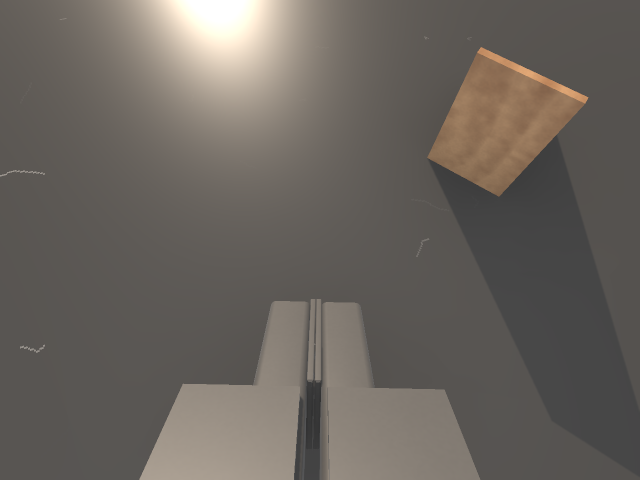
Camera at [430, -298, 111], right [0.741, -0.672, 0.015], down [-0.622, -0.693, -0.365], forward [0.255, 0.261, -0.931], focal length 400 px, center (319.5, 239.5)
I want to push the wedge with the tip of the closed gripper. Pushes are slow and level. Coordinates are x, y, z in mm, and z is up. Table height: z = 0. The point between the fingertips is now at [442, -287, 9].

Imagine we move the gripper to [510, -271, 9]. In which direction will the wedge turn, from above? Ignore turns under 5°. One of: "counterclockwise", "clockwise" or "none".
clockwise
